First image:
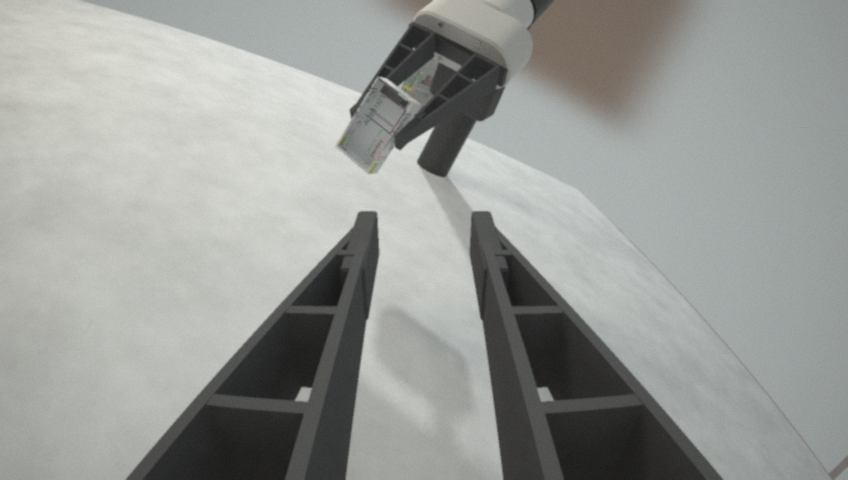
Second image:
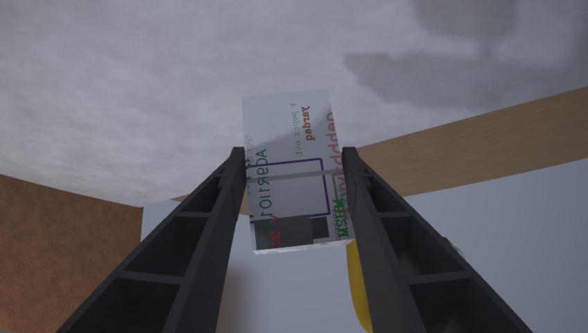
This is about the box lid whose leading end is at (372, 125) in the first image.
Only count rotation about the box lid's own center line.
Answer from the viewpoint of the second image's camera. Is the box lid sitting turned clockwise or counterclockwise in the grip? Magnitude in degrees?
7° counterclockwise
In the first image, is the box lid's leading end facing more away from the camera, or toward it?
Toward
